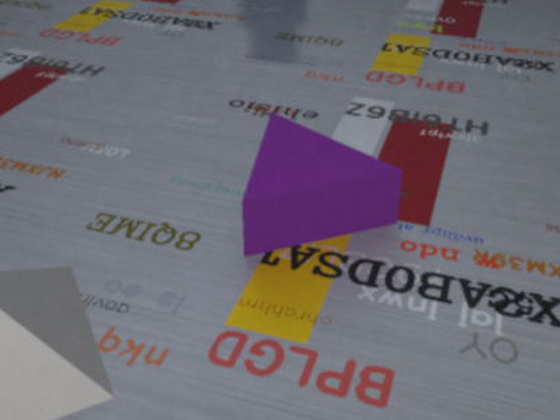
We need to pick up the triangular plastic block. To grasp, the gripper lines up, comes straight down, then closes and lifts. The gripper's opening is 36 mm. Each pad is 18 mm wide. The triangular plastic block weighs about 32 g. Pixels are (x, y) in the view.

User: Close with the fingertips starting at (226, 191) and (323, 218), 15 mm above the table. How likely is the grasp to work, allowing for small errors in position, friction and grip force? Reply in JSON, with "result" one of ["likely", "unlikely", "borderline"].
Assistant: {"result": "borderline"}
